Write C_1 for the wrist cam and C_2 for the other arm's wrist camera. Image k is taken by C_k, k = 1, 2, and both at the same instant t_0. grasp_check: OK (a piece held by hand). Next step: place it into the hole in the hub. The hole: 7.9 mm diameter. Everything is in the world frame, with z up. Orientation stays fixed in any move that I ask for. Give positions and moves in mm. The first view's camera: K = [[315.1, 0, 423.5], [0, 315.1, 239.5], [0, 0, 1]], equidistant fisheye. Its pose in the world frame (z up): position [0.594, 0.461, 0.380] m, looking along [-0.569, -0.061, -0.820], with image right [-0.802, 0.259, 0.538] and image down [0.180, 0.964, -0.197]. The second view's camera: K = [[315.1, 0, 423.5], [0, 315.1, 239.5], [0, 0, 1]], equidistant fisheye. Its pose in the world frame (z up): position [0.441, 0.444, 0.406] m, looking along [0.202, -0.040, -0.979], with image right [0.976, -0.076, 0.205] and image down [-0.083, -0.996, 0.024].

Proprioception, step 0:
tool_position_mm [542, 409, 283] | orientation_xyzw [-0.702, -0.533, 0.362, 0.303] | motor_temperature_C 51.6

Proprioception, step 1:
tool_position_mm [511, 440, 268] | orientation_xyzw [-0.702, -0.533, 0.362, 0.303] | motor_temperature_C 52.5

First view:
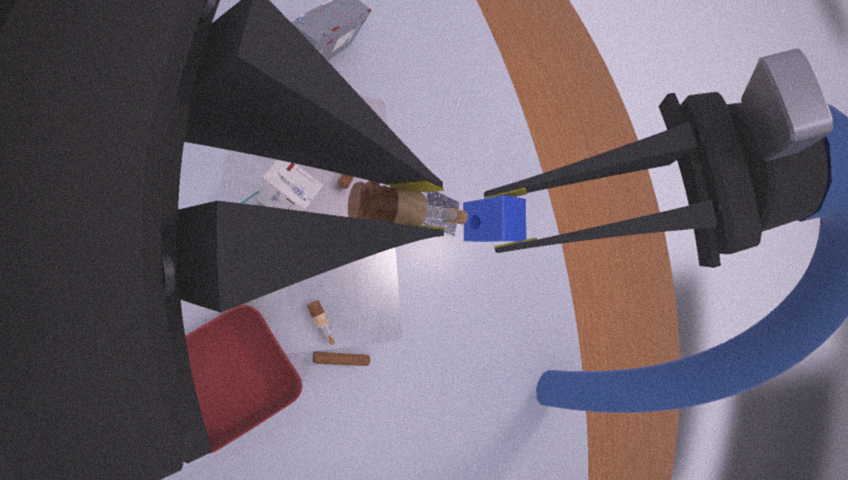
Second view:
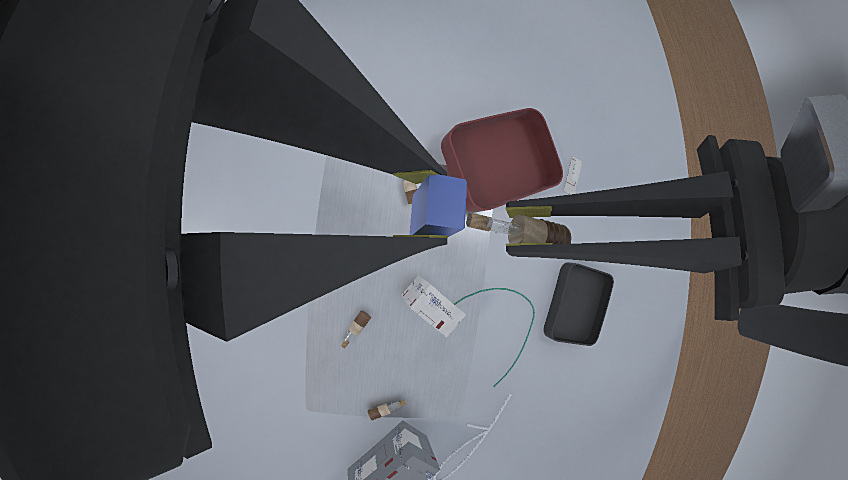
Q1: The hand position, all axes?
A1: [511, 440, 268]
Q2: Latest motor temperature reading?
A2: 52.5 C
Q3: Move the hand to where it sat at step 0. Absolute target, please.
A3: [542, 409, 283]
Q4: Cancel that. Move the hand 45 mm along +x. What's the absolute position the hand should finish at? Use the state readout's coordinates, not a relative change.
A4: [556, 440, 268]
